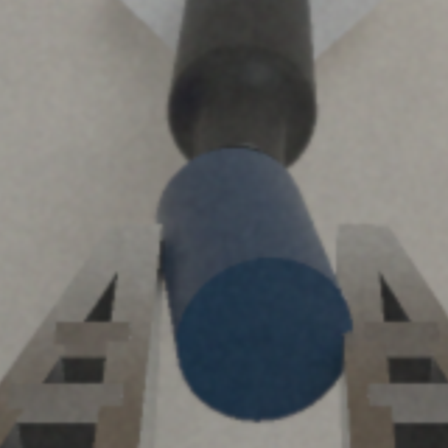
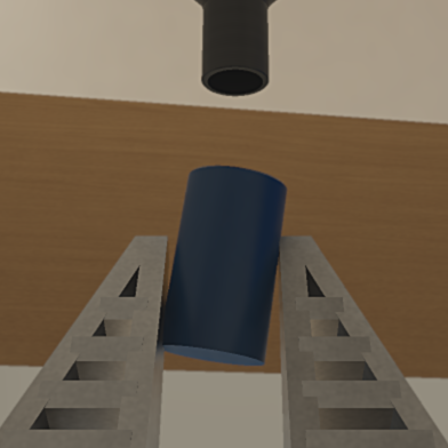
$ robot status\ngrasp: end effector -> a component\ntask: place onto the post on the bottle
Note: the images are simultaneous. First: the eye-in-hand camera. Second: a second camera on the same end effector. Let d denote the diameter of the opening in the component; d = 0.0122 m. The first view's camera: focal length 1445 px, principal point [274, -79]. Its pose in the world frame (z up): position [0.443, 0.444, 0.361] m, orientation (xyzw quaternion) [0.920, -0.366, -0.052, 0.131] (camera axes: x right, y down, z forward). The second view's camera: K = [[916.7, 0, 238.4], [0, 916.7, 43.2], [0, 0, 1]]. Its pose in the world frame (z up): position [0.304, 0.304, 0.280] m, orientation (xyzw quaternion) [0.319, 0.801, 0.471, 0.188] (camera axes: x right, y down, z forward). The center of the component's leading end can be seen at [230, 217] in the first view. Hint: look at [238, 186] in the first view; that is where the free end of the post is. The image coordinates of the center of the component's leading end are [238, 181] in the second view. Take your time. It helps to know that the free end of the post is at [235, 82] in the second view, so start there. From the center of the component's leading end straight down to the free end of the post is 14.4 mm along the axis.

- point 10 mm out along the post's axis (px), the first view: [235, 231]
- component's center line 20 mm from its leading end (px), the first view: [257, 312]
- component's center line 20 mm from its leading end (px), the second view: [216, 319]
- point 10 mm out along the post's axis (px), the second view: [235, 143]
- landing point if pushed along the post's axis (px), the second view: [238, 93]
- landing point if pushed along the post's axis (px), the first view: [234, 153]
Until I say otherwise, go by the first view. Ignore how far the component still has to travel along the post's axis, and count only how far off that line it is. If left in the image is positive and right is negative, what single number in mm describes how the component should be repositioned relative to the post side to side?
-0.6 mm
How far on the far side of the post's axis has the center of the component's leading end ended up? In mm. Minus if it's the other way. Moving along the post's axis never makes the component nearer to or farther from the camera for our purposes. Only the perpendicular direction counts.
-3.9
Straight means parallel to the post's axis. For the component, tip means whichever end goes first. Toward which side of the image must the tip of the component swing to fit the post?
Right
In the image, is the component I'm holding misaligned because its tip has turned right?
No
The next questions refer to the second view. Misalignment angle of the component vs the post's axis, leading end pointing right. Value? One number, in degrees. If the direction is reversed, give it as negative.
8
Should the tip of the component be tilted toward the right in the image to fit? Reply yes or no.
no
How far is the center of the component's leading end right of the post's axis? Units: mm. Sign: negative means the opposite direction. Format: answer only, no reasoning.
0.4
